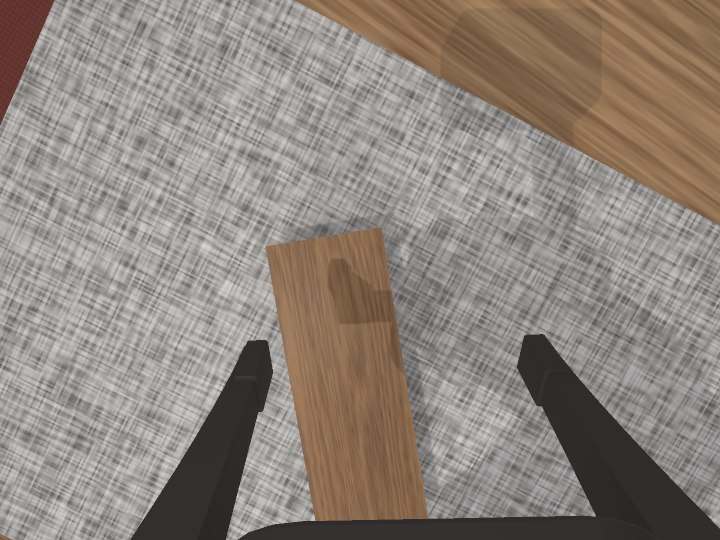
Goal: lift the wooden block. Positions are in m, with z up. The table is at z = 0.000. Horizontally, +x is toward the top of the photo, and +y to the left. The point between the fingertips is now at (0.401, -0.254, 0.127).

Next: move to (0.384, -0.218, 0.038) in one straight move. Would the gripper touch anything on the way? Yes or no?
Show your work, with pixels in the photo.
Path of the gripper's tip: (395, 354) to (312, 337)
Height above the table: 0.127 m to 0.038 m
After 0.091 m, a finger hits the wooden block at (398, 346).
Answer: Yes
